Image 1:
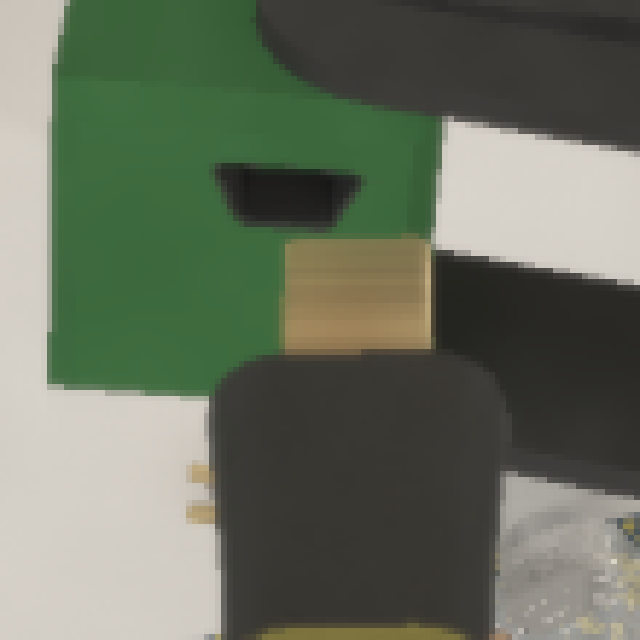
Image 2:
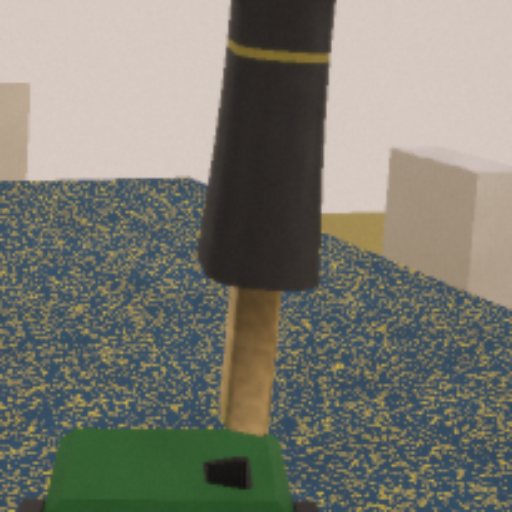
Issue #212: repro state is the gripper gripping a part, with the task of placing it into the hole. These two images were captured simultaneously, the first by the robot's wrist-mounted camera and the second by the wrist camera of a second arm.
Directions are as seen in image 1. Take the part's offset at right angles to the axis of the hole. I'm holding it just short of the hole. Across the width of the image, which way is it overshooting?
To the right.

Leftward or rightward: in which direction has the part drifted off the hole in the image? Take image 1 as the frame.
Rightward

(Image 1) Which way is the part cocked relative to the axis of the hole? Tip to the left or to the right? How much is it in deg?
left, 2°

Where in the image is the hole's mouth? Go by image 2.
[227, 472]

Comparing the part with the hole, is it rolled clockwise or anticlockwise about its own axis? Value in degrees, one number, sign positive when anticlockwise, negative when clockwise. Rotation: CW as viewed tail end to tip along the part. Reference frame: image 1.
5

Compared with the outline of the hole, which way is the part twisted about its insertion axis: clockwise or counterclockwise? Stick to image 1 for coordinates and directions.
It's twisted counterclockwise.

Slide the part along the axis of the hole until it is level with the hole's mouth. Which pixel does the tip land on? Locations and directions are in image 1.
[362, 189]

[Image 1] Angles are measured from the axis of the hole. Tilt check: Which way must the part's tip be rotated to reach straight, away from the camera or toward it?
The tip must be rotated 4° toward the camera.

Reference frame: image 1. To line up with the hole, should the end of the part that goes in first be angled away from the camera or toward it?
toward

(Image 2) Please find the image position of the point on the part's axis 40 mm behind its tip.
[275, 67]

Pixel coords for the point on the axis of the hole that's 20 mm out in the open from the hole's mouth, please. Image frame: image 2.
[230, 305]

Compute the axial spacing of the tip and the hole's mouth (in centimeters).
0.82 cm

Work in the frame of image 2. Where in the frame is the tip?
[241, 419]

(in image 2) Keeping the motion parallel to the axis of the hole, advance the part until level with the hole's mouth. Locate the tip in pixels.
[240, 489]

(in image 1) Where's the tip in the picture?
[357, 264]

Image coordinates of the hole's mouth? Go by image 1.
[286, 198]

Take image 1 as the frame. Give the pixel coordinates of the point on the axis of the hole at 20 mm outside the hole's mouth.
[268, 390]

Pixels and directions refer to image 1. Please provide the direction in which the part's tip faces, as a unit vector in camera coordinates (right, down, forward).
[0.00, -0.51, 0.86]

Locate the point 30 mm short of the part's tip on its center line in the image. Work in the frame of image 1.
[357, 560]

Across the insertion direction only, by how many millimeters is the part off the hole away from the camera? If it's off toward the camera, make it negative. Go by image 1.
-1.3 mm

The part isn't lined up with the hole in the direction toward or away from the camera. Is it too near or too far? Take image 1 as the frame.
Too near

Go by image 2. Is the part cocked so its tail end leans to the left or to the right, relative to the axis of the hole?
right

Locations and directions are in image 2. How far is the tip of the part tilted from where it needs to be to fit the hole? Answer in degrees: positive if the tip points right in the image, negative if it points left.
-4°

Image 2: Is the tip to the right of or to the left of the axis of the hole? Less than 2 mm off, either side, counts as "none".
none

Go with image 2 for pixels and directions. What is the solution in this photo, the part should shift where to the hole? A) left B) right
A
